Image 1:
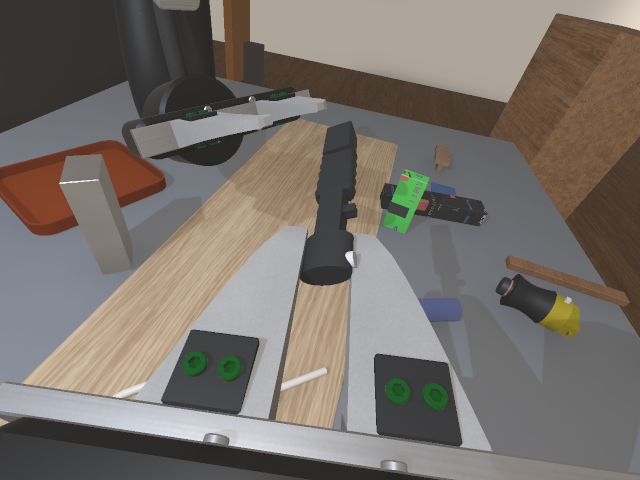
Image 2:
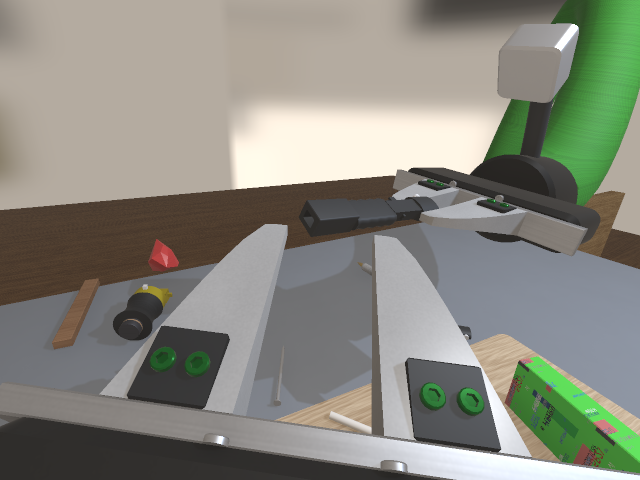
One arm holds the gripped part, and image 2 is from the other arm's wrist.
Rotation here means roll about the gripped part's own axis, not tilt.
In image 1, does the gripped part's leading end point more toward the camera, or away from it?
away

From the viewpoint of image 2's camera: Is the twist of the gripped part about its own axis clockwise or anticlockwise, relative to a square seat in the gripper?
clockwise

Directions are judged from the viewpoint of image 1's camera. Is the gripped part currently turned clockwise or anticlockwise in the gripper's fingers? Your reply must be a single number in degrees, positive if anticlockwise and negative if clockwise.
24
